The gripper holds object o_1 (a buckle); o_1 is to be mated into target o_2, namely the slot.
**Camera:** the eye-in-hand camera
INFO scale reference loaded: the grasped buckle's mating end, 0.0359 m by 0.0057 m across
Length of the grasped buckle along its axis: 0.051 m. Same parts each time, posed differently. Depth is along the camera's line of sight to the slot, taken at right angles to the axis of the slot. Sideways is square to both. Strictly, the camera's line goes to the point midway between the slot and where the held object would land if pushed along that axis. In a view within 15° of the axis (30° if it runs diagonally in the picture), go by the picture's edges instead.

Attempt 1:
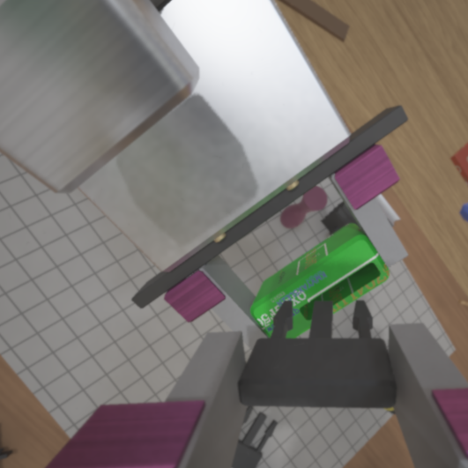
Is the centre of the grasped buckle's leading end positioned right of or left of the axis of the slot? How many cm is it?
Left, 0.71 cm
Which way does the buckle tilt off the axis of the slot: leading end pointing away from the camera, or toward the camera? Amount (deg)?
Toward, 2°
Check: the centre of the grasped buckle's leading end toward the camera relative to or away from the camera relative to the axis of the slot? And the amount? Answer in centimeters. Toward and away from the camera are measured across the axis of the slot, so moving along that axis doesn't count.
Away, 0.24 cm
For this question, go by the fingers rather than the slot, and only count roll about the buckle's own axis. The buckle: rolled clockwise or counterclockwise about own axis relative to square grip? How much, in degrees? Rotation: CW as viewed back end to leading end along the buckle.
0°

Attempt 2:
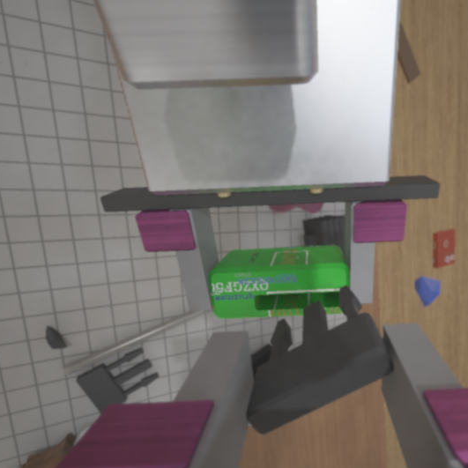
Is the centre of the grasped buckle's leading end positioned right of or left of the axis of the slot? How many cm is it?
Right, 0.69 cm
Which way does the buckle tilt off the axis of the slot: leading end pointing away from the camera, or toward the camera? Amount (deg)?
0°
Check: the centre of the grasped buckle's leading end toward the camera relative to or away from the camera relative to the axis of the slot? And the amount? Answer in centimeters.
Toward, 0.06 cm
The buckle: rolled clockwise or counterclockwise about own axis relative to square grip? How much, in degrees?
Counterclockwise, 27°

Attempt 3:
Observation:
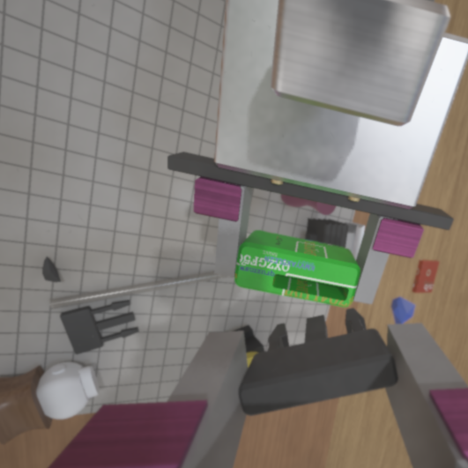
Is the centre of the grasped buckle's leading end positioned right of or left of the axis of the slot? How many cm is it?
Right, 0.21 cm
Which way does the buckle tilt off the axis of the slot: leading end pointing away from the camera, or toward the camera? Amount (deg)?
Away, 9°
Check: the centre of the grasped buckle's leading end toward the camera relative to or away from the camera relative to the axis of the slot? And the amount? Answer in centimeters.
Away, 0.40 cm
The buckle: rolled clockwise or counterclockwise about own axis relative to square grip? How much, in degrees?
Counterclockwise, 10°

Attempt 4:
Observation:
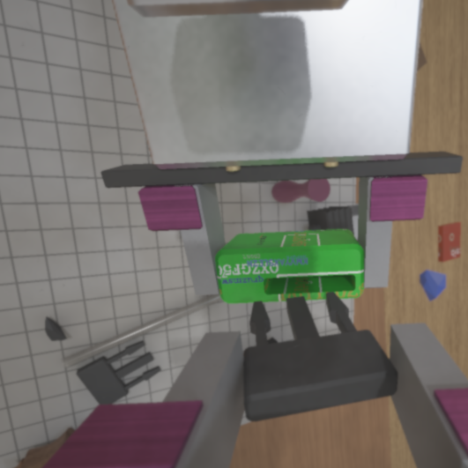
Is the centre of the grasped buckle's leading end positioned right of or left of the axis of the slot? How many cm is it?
Left, 0.55 cm
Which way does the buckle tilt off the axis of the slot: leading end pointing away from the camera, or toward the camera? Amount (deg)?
Toward, 4°
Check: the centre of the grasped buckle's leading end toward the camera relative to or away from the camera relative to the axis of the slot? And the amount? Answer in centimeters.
Away, 0.59 cm
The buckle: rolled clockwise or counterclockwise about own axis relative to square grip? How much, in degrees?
0°

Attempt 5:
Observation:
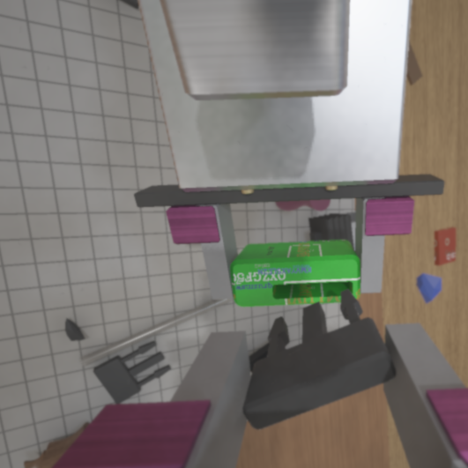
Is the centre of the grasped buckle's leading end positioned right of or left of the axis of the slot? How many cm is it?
Right, 0.01 cm
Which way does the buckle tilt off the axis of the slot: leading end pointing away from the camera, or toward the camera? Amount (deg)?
Away, 1°
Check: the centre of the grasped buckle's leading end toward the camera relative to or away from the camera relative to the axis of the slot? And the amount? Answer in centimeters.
Away, 0.04 cm
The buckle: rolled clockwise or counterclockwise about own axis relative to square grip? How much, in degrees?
Counterclockwise, 21°

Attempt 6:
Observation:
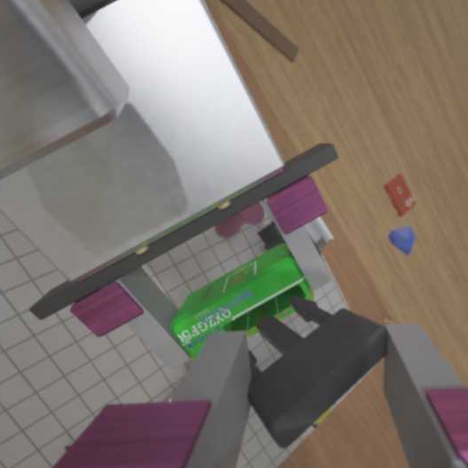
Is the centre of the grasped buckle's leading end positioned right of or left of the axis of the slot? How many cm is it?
0.00 cm
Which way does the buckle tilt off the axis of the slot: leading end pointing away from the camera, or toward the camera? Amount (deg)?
Away, 4°
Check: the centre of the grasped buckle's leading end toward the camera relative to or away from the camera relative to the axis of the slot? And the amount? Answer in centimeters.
0.00 cm
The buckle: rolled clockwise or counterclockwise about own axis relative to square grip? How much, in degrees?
Counterclockwise, 26°

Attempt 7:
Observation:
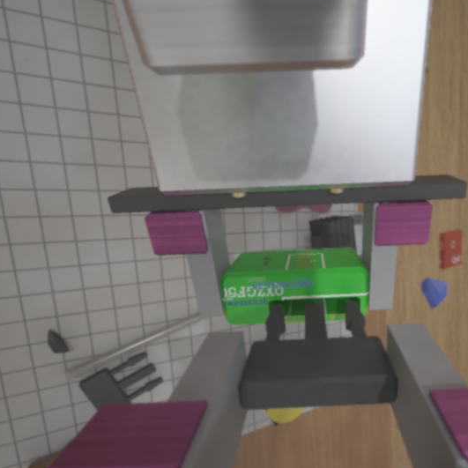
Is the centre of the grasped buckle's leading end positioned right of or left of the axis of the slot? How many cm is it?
0.00 cm
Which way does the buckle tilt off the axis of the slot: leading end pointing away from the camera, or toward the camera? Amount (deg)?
0°
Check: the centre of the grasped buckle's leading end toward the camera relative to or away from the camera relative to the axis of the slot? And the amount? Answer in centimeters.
0.00 cm
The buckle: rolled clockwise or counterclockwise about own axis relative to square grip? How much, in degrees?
0°

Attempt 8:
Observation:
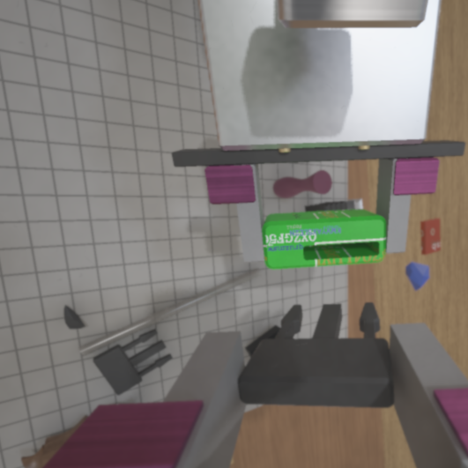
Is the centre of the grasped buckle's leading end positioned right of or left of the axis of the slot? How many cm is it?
Left, 1.60 cm
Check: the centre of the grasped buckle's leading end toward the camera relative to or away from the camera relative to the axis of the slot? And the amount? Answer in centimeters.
Away, 1.02 cm
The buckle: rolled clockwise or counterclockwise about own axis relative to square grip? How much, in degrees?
Counterclockwise, 3°
